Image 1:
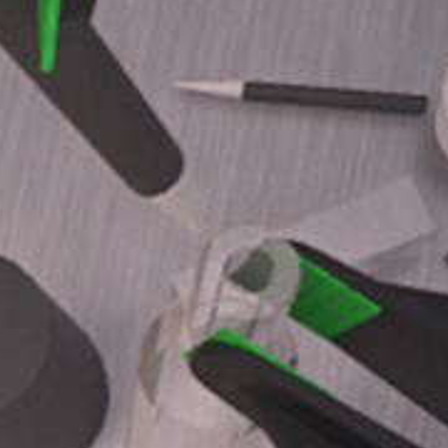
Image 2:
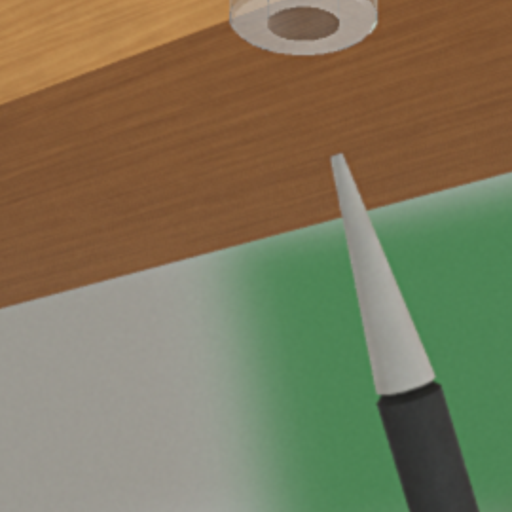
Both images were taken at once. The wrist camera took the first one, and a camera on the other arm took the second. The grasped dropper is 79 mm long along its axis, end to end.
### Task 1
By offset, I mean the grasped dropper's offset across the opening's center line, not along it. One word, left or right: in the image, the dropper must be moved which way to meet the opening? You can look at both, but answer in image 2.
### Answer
left

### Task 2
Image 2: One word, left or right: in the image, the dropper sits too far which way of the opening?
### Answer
right

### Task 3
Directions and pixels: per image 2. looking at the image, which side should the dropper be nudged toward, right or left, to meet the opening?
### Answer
left

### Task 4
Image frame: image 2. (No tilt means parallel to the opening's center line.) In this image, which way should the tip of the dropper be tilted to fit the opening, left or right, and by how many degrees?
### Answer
Right, 17 degrees

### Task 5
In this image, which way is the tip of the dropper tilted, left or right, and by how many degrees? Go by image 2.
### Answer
Left, 17 degrees

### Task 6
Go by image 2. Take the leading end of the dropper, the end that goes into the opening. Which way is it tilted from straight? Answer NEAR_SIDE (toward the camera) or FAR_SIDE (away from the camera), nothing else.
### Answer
NEAR_SIDE

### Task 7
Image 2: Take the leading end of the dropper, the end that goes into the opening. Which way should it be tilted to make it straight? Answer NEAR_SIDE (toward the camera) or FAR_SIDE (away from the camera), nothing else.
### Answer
FAR_SIDE

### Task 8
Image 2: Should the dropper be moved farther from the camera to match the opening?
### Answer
No

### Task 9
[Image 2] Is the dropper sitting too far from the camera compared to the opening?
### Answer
Yes

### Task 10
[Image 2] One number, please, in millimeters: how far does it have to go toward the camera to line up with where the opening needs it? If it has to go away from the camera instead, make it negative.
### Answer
+6 mm
